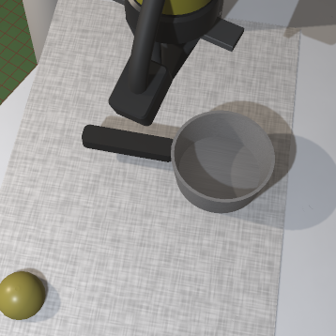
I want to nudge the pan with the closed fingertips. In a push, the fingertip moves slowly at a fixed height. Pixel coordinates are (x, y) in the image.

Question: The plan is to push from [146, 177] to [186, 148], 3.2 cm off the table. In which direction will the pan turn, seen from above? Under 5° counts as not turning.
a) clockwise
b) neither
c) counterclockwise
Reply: a
